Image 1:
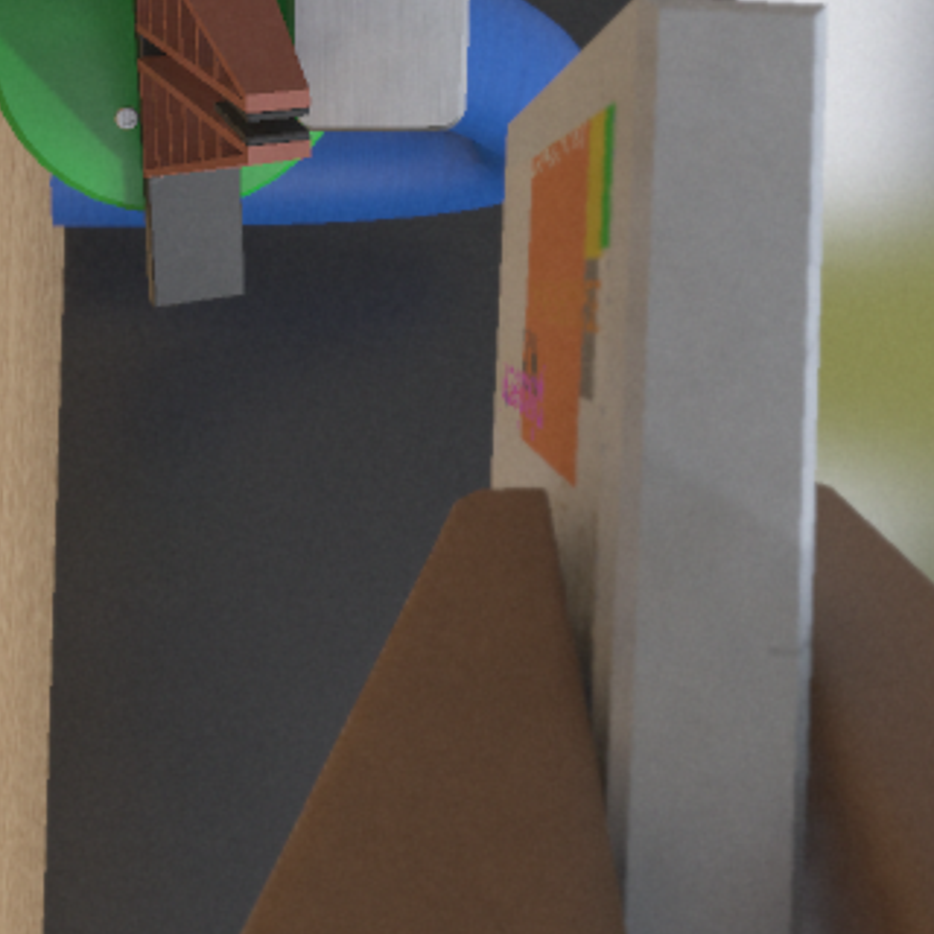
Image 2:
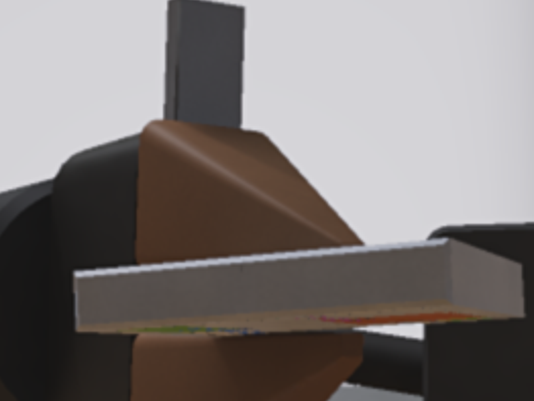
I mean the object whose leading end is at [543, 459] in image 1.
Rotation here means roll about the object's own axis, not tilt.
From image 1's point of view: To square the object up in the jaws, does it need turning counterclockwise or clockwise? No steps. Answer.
counterclockwise
